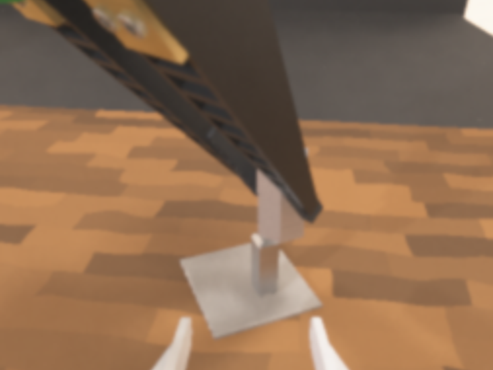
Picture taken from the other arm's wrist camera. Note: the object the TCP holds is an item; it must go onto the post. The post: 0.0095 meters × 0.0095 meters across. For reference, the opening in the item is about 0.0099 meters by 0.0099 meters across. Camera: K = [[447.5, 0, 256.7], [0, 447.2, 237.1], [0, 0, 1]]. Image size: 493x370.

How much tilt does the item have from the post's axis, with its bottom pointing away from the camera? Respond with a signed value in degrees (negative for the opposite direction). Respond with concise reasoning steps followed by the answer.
If it were straight, the item would be seen about 56° from end-on
It's seen about 58° from end-on
Its back end leans 58 - 56 = 2° away from the camera, so its bottom points toward the camera
=> -2
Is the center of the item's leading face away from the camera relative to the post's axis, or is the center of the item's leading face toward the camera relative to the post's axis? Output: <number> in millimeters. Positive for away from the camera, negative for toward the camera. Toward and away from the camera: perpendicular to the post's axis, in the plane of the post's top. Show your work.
Bottom at [281, 229], post at [265, 235]
Gap along the axis ≈ 11.0 mm
Pushed straight on, it lands at [280, 252]
Its miss has a component of 16.0 px toward the camera
Scale that way ≈ 1.43 px/mm
Offset = 16.0 / 1.43 = 11.2 mm
=> -11.2
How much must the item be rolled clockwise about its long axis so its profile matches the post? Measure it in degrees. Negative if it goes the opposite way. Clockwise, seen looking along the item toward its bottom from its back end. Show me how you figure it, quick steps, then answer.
Across its bottom, its midline runs from [259, 235] to [302, 224]
Matched to the post, that would run from [259, 234] to [302, 224]
So it's rolled about 2° counterclockwise
=> 2
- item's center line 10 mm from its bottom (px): [281, 207]
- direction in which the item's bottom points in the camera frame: [0.01, 0.84, 0.55]
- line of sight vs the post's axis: 55 degrees
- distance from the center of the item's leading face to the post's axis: 12.8 mm
